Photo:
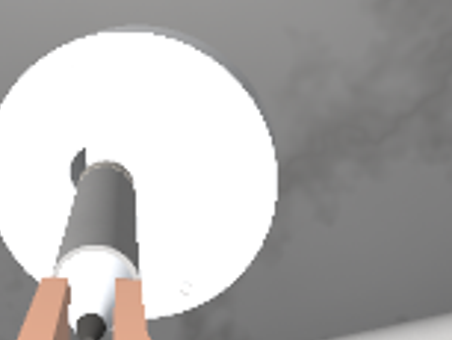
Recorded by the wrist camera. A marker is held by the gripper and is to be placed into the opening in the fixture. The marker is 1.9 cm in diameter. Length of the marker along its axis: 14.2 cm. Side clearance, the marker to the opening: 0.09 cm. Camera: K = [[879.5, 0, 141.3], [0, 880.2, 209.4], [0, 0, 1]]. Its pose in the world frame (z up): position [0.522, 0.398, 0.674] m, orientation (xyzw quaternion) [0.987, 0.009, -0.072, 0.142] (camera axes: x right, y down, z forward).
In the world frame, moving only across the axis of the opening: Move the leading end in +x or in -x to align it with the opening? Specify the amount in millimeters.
-x, 8.5 mm
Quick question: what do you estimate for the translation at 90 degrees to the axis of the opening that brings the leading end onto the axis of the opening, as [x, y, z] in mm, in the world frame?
[-8.5, -2.2, 0.0]
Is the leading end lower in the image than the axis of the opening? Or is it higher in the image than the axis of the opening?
higher
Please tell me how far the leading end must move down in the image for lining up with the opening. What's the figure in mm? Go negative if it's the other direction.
2.2
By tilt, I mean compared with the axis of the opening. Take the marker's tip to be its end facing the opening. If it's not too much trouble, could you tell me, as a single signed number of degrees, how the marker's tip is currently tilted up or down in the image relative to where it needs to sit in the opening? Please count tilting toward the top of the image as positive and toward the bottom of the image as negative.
-4.2°
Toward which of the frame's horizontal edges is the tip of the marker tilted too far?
Toward the bottom edge
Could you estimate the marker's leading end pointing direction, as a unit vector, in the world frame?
[-0.16, -0.07, -0.98]
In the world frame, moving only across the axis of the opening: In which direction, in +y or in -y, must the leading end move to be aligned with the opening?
-y
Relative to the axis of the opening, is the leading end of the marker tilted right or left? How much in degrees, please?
left, 9.3°
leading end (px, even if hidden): [106, 188]
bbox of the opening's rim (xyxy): [69, 145, 125, 200]
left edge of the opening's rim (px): [69, 172]
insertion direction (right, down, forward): [0.14, -0.28, 0.95]
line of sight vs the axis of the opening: 17.9°
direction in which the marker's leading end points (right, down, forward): [-0.02, -0.21, 0.98]
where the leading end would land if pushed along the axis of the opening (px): [120, 168]
